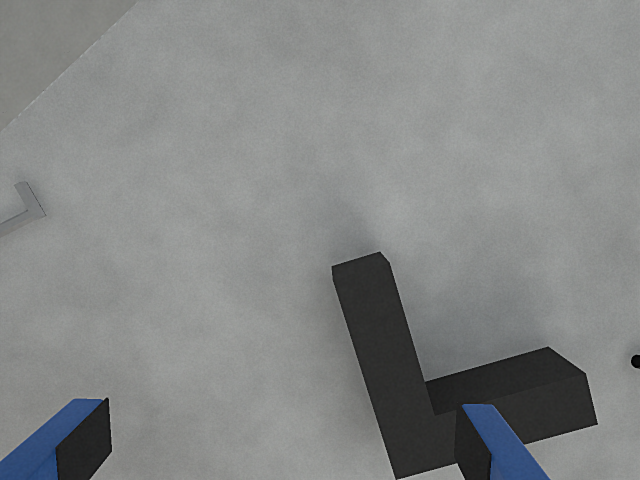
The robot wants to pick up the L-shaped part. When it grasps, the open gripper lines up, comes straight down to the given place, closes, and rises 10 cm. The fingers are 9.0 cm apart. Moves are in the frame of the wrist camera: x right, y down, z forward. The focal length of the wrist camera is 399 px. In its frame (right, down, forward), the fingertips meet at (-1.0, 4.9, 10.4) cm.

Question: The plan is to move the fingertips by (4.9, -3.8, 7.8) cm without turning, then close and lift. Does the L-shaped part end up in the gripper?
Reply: Yes

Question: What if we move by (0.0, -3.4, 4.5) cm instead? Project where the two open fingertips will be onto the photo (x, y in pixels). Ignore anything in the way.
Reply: (173, 277) and (414, 280)

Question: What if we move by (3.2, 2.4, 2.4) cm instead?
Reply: (249, 463) and (528, 468)
